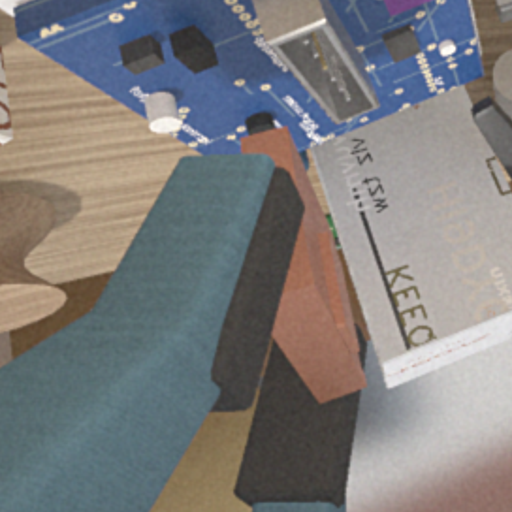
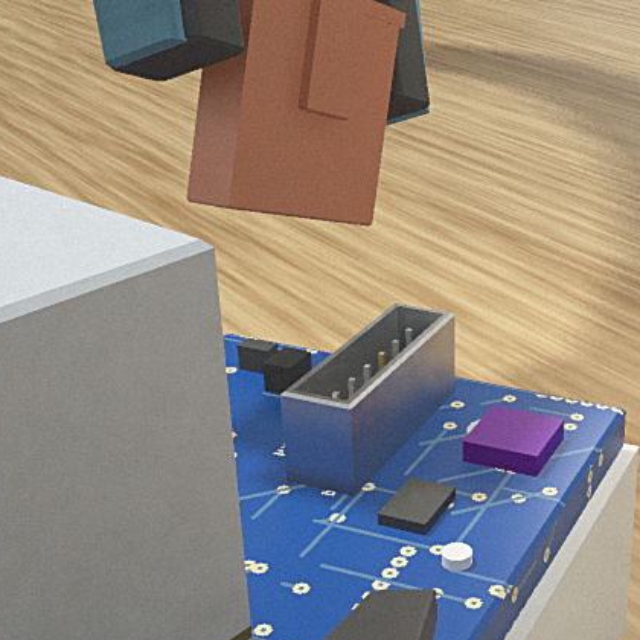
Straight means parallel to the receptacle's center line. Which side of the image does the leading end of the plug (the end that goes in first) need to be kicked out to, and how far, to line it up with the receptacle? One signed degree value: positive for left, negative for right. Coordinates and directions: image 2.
-10.4°
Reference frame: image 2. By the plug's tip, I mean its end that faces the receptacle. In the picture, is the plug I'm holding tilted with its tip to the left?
Yes
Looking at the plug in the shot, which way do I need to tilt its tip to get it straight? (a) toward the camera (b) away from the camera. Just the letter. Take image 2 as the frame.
b
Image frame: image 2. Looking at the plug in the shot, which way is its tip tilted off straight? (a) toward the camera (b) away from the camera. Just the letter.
a
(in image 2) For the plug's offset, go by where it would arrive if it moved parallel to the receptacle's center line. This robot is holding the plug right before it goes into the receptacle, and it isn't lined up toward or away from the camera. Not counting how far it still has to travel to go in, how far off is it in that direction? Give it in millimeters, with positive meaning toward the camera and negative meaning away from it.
-6.1 mm
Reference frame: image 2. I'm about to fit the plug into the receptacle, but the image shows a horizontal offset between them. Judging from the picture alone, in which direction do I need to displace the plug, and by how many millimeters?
Right, 10.4 mm.
